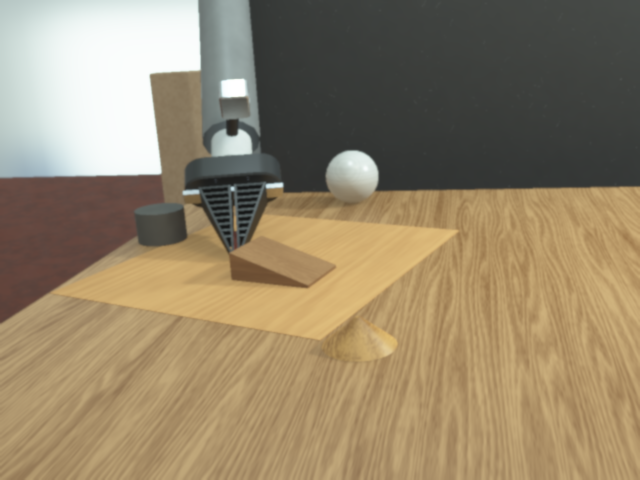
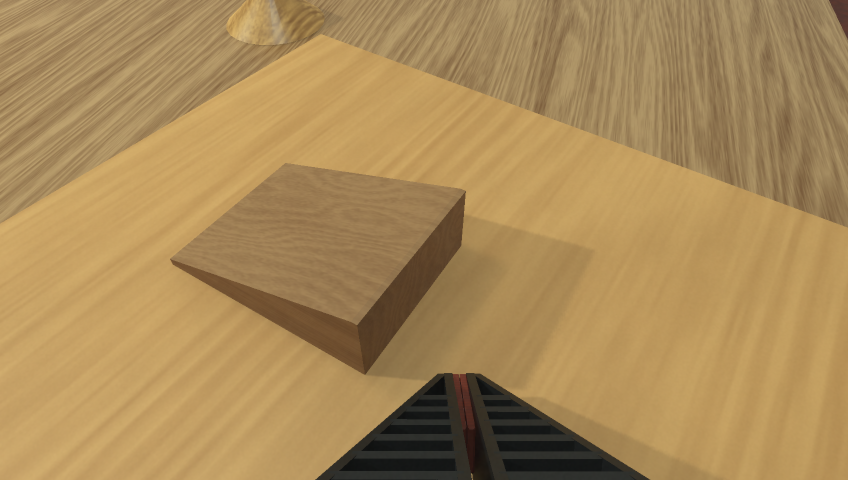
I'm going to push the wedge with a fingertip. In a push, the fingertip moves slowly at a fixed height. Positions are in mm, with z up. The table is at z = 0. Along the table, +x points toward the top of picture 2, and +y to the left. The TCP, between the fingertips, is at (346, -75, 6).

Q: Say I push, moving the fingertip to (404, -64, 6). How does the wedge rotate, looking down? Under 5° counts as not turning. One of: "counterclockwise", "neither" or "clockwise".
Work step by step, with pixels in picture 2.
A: The push goes from (458, 392) to (420, 235).
In picture 2, it goes mostly up.
The center of mass is at (341, 249). Projected to the push's height, it's at (342, 256).
The push's line passes right of the center of mass.
Pushing up, right of the center of mass, turns it counterclockwise.
Answer: counterclockwise
